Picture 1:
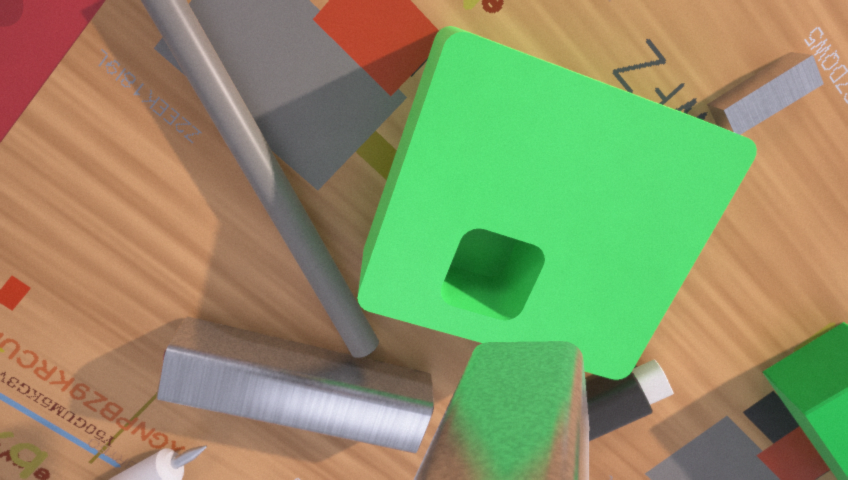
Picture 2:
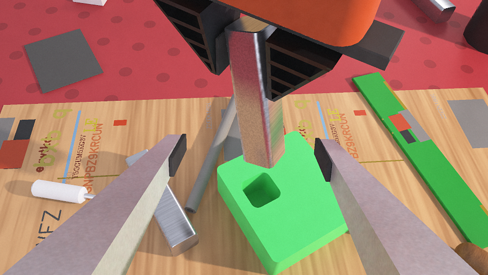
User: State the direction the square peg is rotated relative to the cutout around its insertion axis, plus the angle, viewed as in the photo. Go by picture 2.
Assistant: counterclockwise, 29°
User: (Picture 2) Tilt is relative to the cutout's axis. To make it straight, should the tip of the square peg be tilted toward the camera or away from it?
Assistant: The tip should be tilted 17° away from the camera.
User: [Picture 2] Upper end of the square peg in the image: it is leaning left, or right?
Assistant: left
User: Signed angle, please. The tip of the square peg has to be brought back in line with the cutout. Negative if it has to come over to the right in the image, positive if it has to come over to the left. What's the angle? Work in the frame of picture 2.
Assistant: 12°
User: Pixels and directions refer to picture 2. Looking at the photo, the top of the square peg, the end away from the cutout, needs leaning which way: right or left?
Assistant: right
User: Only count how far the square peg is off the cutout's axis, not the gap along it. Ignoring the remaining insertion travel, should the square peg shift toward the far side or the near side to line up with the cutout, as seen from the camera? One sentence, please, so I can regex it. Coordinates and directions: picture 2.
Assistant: It should shift toward the far side.
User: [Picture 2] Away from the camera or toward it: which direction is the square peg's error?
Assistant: Toward the camera.
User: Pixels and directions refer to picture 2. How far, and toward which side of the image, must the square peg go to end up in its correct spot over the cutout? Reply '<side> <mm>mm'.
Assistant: right 0.9mm
